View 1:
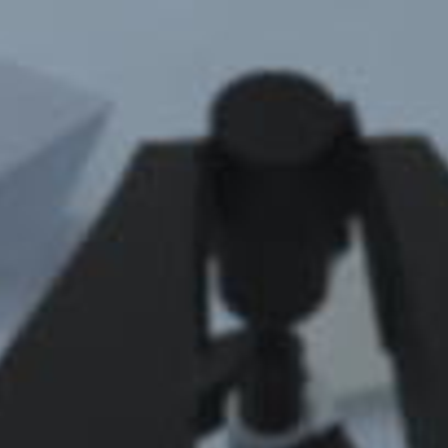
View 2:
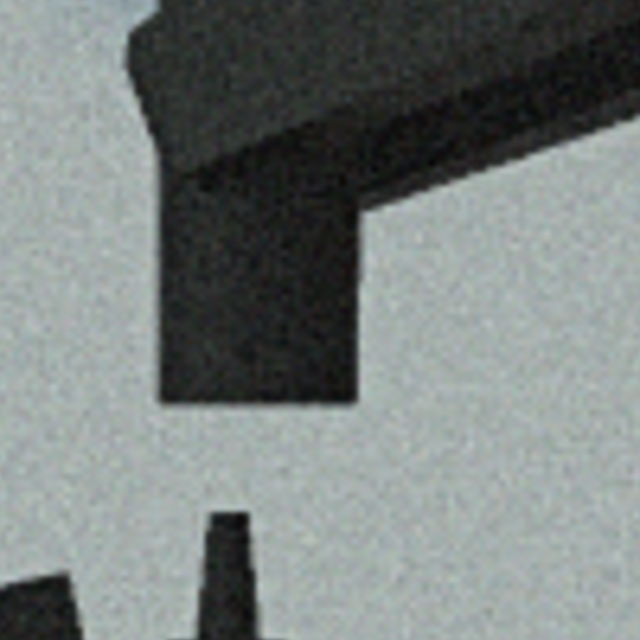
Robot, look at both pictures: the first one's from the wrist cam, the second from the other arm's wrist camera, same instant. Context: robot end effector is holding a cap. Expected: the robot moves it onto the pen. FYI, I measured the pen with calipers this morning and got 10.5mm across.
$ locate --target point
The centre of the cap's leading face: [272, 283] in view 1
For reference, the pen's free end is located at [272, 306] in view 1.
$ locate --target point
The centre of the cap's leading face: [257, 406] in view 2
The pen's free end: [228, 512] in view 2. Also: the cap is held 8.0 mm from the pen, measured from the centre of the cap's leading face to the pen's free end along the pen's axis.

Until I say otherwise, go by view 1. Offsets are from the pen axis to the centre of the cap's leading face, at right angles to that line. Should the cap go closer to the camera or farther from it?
Farther
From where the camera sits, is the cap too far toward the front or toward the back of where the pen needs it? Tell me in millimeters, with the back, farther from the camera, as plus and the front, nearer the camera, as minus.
-2.3 mm
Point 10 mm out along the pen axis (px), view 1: [272, 260]
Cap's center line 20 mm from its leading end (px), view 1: [273, 182]
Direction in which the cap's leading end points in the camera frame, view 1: [0.01, 0.66, 0.75]
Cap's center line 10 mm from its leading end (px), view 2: [258, 268]
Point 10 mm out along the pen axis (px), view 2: [229, 378]
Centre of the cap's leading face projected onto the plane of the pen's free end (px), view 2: [256, 512]
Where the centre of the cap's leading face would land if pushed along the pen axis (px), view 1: [272, 320]
